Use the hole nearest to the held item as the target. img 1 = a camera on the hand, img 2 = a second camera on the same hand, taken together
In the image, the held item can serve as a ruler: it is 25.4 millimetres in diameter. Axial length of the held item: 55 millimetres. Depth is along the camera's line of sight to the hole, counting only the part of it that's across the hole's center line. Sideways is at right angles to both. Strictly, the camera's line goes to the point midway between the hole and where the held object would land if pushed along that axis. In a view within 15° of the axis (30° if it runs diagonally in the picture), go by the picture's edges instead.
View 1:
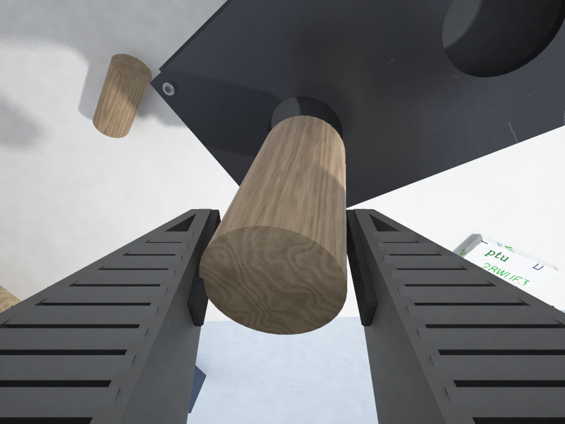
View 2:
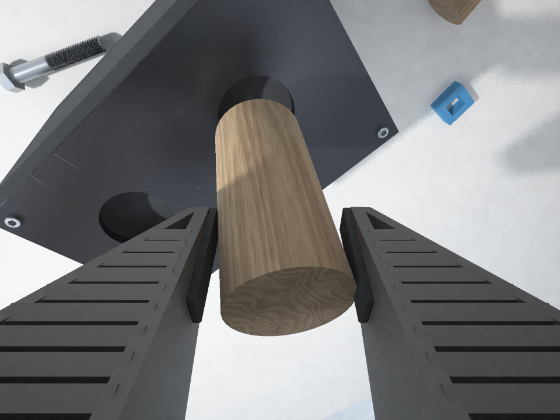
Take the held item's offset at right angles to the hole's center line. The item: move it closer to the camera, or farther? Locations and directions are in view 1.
Farther

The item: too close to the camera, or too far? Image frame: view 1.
Too close

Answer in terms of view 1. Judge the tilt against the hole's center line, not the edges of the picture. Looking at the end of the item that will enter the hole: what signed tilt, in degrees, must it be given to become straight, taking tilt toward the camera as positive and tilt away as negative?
8.6°

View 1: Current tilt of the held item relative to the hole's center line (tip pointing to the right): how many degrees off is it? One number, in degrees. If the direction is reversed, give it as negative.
-3.0

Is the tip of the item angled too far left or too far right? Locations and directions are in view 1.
Too far left

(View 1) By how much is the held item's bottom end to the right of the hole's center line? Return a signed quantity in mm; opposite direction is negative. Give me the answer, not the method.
3

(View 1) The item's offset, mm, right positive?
3 mm

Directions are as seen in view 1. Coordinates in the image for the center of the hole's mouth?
[304, 134]

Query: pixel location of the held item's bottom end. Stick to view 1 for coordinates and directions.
[303, 156]

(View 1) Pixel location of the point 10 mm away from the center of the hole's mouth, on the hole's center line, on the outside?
[298, 148]

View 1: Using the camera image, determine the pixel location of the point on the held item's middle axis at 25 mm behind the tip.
[293, 197]

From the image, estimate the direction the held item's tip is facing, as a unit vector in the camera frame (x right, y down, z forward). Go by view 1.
[0.15, -0.54, 0.83]

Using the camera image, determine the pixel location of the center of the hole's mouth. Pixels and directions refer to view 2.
[257, 116]

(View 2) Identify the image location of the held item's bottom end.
[258, 138]

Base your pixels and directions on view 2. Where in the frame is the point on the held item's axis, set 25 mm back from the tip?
[269, 195]

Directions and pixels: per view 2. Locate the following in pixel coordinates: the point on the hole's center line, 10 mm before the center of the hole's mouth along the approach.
[263, 128]

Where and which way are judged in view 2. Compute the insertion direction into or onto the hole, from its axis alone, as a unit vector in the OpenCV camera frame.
[-0.25, -0.61, 0.75]

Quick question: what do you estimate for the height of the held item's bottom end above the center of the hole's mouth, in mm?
16

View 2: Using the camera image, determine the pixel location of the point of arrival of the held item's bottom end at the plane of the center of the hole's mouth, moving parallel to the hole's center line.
[249, 118]

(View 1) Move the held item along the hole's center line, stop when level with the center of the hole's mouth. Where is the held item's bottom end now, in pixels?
[312, 133]

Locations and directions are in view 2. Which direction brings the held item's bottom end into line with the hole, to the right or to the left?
Right

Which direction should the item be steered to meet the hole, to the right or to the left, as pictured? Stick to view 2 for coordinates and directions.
It should be steered to the right.
